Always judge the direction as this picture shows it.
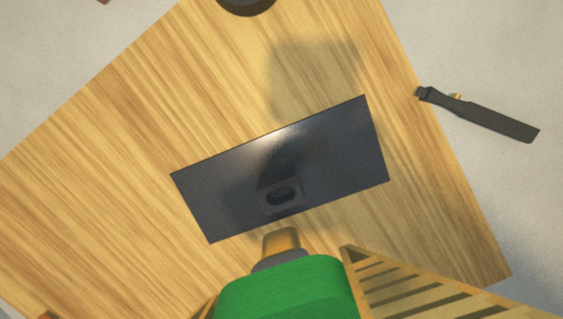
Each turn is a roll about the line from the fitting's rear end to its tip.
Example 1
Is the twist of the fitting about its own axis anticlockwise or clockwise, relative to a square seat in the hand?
clockwise
